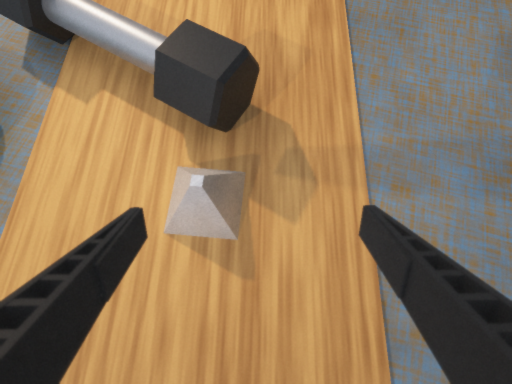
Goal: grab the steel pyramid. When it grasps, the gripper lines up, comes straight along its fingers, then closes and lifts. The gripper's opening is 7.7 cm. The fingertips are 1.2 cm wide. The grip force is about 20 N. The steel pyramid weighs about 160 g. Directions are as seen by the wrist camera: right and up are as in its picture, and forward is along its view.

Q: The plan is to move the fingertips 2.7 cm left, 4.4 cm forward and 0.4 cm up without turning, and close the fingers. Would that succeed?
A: No

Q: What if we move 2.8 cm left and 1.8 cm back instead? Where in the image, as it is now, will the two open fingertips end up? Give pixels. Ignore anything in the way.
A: (29, 228) and (289, 226)

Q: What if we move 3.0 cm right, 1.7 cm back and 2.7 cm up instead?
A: (224, 137) and (480, 135)
